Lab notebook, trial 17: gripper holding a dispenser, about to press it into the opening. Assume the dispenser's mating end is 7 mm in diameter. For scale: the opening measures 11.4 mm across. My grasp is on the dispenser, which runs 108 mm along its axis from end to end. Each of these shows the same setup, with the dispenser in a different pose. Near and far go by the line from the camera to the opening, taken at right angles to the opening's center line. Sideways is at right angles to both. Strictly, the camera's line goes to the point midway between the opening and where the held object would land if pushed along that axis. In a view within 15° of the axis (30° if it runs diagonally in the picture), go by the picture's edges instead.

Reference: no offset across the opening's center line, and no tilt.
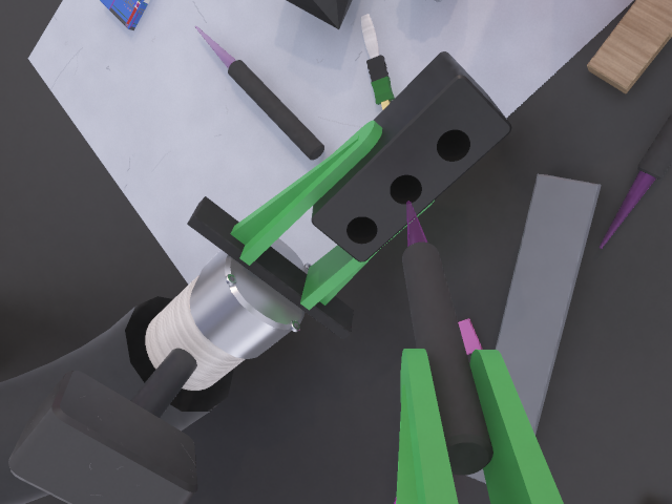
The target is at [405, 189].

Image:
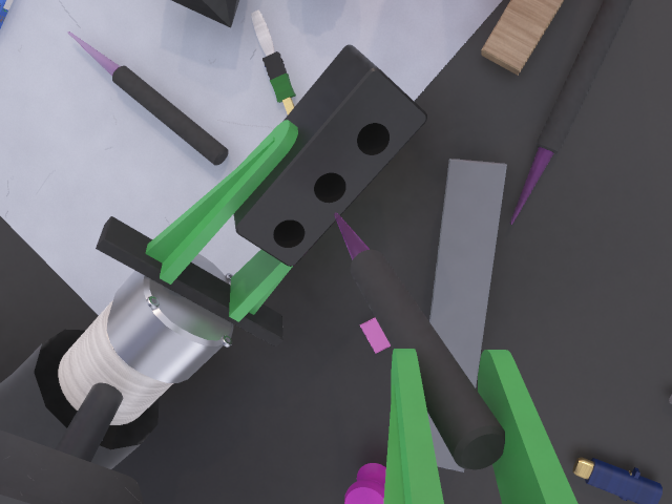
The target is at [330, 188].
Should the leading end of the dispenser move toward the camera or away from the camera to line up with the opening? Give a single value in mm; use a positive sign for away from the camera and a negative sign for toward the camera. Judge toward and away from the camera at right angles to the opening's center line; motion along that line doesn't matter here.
-4.9
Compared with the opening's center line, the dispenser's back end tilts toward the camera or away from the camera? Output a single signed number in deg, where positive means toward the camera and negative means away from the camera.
1
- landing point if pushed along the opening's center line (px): [330, 201]
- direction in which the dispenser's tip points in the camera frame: [-0.25, -0.45, 0.86]

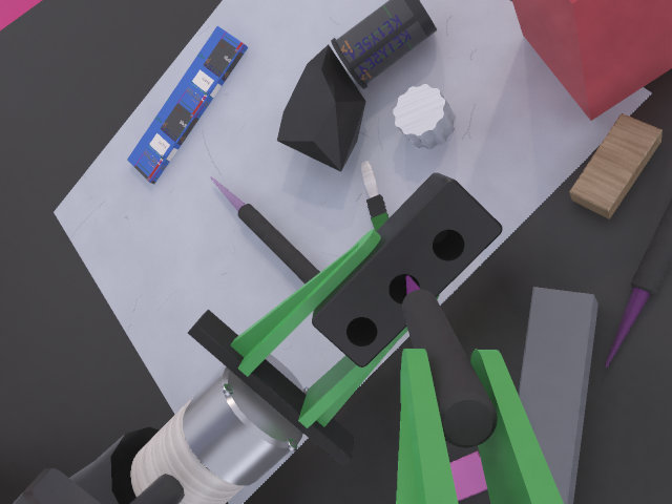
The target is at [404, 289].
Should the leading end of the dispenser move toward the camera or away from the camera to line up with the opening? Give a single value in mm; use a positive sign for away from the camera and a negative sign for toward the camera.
4.7
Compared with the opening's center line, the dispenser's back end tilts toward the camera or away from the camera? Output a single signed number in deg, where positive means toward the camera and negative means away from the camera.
0
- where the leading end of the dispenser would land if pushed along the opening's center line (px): [406, 274]
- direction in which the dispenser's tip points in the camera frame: [0.02, -0.19, 0.98]

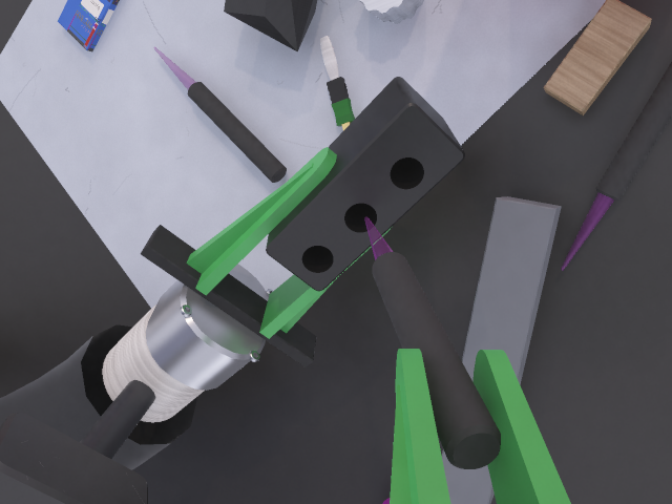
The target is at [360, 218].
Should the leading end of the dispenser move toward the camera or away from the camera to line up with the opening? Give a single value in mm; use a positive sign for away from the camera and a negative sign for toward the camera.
1.0
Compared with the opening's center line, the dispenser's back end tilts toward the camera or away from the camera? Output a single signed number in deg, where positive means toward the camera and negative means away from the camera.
2
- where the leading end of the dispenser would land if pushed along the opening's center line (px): [366, 214]
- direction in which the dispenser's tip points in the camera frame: [-0.14, -0.44, 0.89]

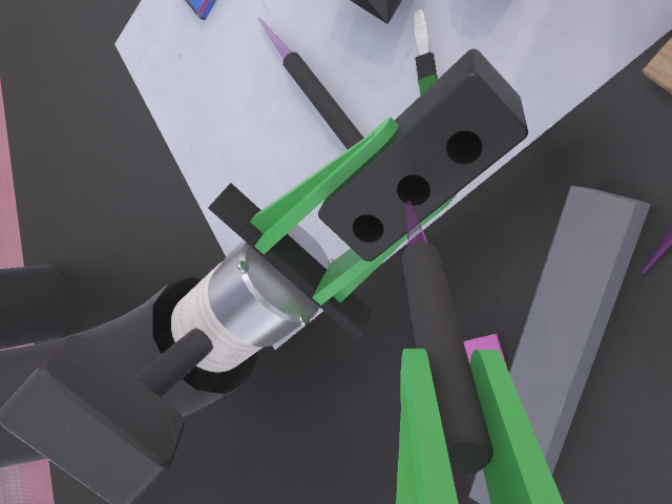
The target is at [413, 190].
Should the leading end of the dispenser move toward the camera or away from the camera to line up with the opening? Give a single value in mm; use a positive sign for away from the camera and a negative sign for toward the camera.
-3.3
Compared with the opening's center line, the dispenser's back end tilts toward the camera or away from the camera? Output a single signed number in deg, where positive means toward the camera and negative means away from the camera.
2
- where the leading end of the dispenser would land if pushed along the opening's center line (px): [409, 198]
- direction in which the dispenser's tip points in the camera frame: [0.01, -0.50, 0.87]

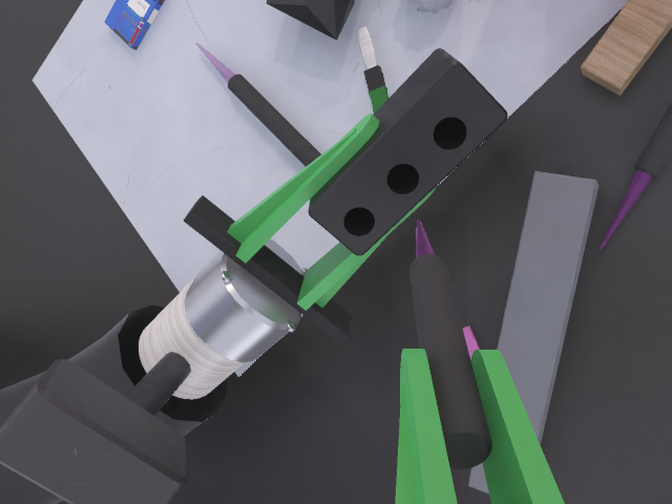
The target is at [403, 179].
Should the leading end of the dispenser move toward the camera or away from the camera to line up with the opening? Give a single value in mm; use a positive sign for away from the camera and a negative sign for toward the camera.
-12.4
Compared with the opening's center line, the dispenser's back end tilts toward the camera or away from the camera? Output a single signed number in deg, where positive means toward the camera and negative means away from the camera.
1
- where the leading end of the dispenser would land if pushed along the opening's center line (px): [415, 209]
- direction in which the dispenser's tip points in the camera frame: [0.05, -0.43, 0.90]

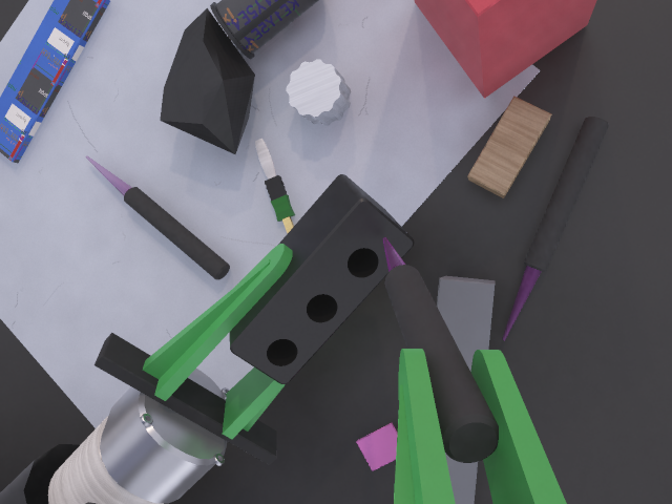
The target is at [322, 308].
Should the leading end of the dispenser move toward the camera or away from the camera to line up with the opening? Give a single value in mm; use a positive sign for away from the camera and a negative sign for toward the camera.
13.1
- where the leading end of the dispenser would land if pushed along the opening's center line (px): [382, 236]
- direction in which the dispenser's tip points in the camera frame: [-0.07, -0.35, 0.93]
